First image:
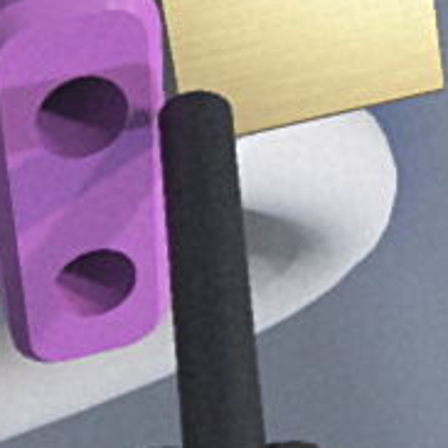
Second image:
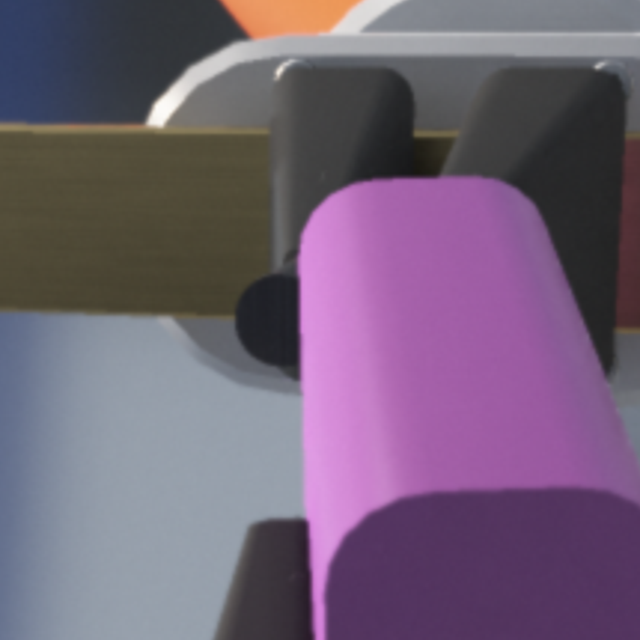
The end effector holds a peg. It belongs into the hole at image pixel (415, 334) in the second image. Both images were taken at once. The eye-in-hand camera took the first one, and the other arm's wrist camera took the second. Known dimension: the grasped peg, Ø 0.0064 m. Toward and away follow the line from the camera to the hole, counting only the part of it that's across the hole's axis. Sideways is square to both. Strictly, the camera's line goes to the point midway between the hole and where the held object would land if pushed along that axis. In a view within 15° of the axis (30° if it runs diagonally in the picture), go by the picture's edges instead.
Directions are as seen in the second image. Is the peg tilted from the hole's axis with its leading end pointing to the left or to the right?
left

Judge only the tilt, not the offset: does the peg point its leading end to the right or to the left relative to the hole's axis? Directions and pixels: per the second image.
left

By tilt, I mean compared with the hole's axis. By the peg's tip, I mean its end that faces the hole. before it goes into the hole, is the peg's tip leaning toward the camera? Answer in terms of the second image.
yes

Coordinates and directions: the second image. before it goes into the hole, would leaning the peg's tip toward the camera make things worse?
yes

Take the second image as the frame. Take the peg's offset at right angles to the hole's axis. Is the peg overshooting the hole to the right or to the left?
left
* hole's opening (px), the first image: (82, 118)
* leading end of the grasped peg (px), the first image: (194, 115)
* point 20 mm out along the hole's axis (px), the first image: (150, 268)
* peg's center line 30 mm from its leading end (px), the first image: (222, 429)
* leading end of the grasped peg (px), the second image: (279, 321)
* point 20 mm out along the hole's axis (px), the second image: (394, 229)
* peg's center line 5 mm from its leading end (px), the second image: (295, 310)
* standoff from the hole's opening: 3.1 mm
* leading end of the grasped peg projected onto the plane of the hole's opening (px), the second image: (280, 339)
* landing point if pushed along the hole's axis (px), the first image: (183, 95)

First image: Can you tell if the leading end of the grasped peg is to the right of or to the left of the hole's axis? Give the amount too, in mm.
right, 8.5 mm
